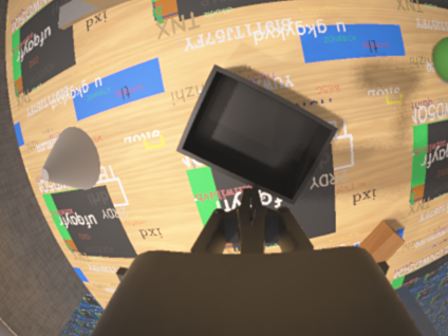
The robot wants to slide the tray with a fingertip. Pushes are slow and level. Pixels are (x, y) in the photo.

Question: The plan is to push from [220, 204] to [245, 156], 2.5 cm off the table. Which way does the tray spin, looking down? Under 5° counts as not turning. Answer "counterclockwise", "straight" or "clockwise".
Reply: straight
